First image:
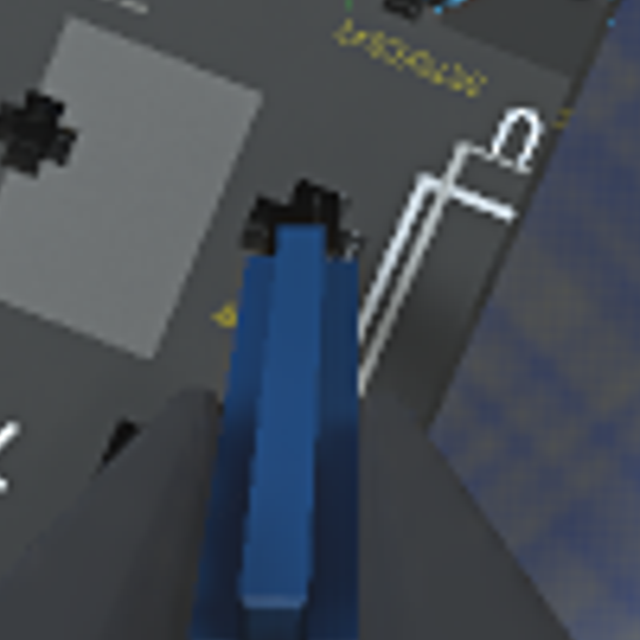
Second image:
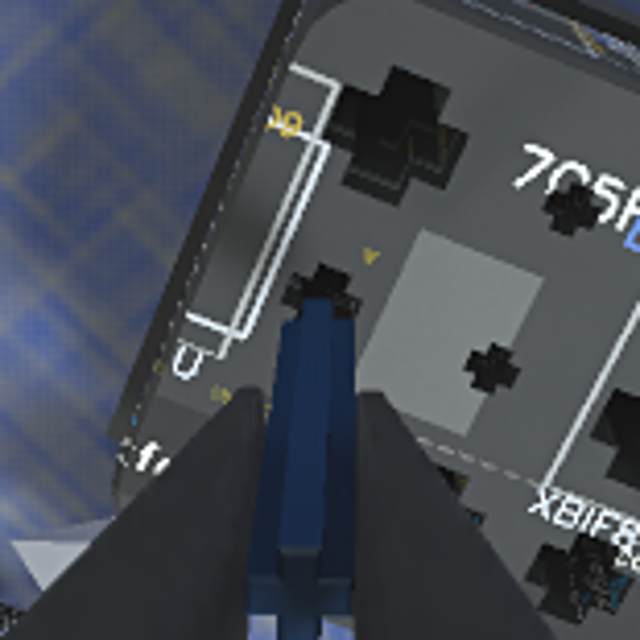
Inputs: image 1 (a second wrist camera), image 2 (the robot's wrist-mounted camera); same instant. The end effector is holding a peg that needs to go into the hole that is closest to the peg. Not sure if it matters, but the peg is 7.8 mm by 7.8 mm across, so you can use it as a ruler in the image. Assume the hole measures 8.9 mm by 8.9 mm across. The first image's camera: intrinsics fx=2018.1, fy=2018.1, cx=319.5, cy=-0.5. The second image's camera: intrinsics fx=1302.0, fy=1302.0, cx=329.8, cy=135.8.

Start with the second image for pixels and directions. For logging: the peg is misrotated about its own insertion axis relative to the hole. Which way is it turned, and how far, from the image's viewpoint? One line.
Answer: counterclockwise 22 degrees
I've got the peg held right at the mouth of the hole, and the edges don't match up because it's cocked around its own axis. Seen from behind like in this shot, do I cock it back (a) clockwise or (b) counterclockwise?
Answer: a
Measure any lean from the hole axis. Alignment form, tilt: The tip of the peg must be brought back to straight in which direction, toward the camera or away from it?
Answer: The tip must be brought back 4° toward the camera.
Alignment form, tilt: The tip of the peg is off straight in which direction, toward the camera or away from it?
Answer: The tip is off straight by 4° away from the camera.
